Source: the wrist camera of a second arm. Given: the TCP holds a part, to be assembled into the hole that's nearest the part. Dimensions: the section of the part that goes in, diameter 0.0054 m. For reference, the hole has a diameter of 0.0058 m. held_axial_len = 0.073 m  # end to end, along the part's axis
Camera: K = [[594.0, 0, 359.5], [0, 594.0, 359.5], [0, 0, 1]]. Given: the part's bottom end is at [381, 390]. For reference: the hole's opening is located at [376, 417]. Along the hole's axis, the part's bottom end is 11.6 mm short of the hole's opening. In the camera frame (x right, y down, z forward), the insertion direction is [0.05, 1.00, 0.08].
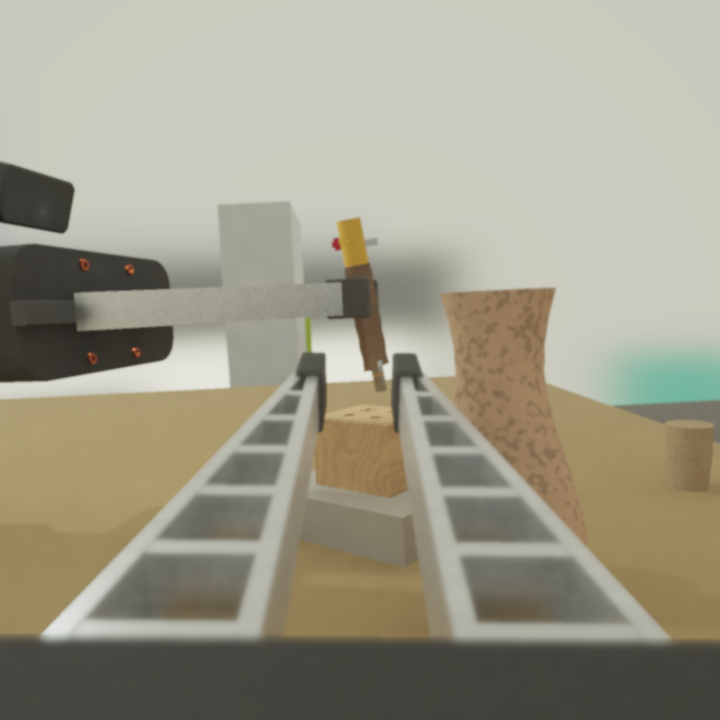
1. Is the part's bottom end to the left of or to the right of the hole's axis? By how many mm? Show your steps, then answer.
Tip at [381, 390], hole at [376, 417]
Gap along the axis ≈ 11.6 mm
Pushed straight in, it lands at [382, 416]
Its miss has a component of 6.1 px to the right
Scale that way ≈ 2.31 px/mm
Offset = 6.1 / 2.31 = 2.6 mm
=> 2.6 mm right
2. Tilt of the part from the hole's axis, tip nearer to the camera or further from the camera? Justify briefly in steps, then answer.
If it were straight, the part would be seen about 82° from end-on
It's seen about 75° from end-on
Its rear end leans 82 - 75 = 7° nearer to the camera, so its tip points further from the camera
=> further
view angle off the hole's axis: 80 deg
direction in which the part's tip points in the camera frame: [0.19, 0.96, 0.20]
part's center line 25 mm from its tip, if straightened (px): [378, 332]
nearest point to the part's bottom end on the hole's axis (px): [375, 390]
